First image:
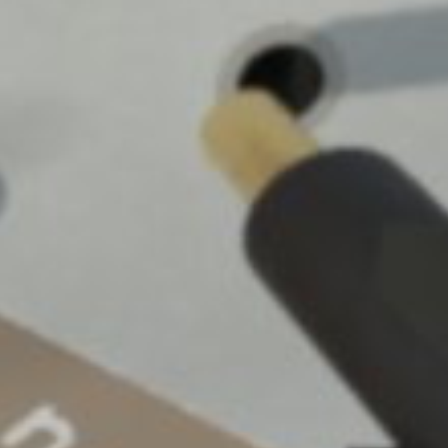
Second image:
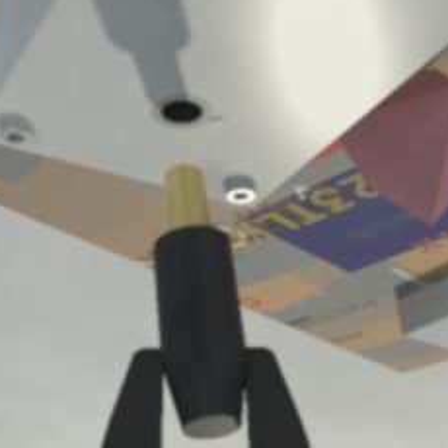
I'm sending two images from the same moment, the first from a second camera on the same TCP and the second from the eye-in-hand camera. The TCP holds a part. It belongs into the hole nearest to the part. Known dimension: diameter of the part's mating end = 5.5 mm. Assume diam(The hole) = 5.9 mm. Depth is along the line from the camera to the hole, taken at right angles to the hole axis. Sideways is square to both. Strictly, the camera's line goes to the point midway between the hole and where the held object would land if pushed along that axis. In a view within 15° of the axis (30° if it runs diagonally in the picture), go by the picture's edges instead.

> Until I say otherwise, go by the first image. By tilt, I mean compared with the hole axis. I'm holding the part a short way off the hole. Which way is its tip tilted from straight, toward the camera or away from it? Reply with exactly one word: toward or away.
toward

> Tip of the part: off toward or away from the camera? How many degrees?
Toward, 6.5°

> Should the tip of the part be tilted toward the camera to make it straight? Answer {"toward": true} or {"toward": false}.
{"toward": false}

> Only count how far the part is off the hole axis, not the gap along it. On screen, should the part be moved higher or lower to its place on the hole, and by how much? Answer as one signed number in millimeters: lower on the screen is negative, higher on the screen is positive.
+3.7 mm

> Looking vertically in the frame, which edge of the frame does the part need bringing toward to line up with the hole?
The top edge

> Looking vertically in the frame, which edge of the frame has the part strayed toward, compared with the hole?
The bottom edge

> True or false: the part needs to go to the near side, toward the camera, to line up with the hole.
False

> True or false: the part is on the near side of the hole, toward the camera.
True

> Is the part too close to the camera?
Yes.
